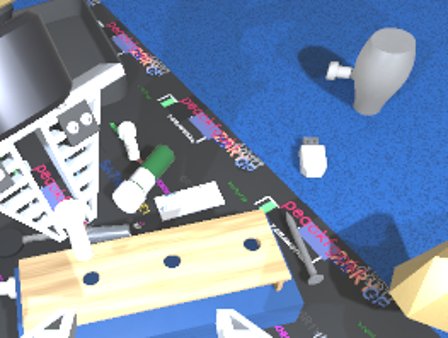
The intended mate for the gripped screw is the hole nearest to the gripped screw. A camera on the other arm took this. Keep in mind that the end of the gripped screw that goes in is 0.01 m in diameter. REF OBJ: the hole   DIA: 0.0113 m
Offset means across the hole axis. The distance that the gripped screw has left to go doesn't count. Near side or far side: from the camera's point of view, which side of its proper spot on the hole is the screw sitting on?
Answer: Near side
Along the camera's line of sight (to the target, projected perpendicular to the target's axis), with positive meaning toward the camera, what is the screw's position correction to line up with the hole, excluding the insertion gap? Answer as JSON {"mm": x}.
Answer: {"mm": -2}
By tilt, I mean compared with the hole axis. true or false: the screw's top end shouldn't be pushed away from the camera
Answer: true
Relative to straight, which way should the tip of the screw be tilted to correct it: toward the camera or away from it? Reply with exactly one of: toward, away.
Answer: away
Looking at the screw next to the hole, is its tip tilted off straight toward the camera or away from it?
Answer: Its tip is tilted off toward the camera.
